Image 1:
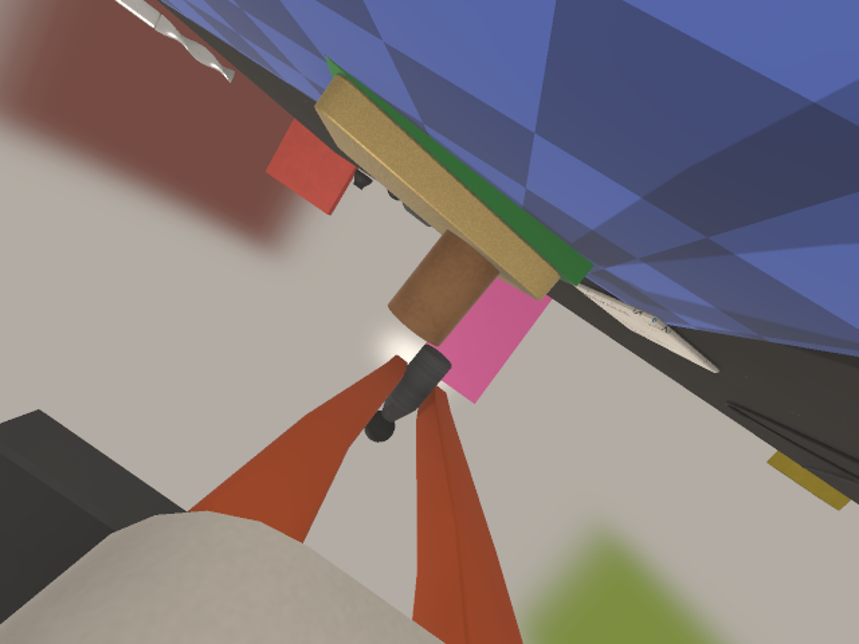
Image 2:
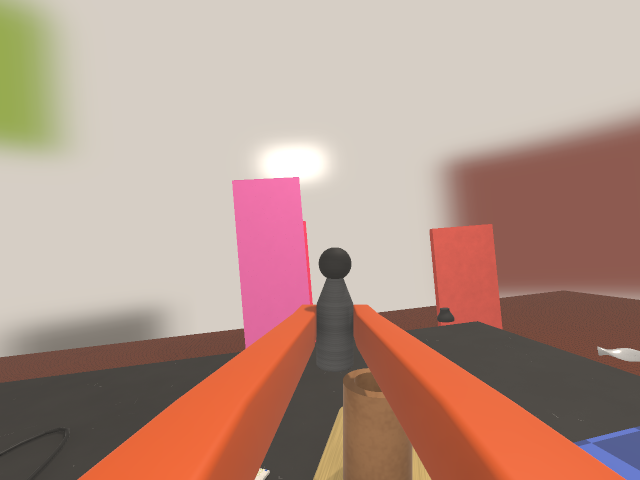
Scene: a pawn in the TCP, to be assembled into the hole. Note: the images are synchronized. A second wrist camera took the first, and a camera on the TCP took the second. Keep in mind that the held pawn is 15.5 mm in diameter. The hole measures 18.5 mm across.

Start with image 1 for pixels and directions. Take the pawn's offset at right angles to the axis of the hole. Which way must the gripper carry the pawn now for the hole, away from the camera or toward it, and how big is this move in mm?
Toward the camera, 6.9 mm.
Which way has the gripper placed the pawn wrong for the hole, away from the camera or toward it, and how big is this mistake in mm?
Away from the camera, 6.9 mm.
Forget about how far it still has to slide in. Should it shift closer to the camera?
Yes
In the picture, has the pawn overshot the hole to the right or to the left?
It has overshot to the right.
